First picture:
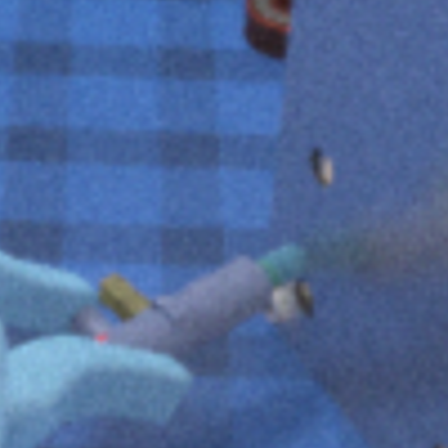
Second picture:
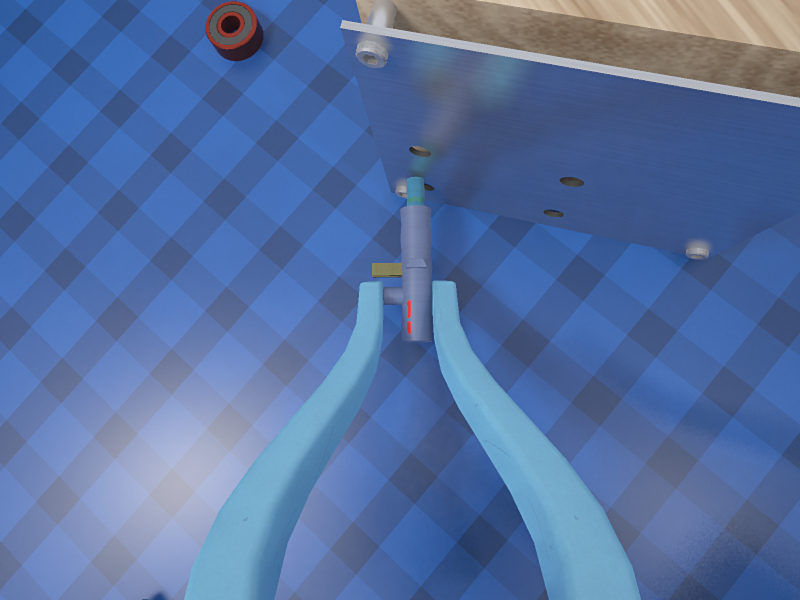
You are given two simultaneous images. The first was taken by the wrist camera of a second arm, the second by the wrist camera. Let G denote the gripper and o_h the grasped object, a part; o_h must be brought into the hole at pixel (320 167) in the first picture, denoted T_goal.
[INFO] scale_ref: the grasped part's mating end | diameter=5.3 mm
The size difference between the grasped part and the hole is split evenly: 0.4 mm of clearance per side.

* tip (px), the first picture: (296, 258)
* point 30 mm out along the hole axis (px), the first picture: (141, 217)
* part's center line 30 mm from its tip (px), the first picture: (152, 341)
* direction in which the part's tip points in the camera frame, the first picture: [0.73, -0.44, 0.52]
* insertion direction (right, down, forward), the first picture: [0.88, -0.28, 0.38]
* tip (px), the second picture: (415, 179)
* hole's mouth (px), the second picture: (420, 151)
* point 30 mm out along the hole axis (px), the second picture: (392, 257)
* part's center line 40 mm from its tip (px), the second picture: (417, 310)
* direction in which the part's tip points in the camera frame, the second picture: [-0.01, -0.99, 0.15]
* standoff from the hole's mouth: 0.8 mm
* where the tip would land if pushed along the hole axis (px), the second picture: (415, 177)
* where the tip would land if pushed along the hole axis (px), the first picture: (300, 257)

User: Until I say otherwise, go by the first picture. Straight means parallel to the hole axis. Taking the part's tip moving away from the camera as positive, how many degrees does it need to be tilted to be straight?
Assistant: -10.1°

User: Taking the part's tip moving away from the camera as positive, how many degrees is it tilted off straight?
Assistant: 10.1°

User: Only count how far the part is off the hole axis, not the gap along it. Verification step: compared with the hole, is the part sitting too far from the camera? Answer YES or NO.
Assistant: YES

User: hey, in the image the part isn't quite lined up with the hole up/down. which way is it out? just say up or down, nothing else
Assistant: down

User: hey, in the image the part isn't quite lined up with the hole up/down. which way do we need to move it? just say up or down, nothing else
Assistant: up

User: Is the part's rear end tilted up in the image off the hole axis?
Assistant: no

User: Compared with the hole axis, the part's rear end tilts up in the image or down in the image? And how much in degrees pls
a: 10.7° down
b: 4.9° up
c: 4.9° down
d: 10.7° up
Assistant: a
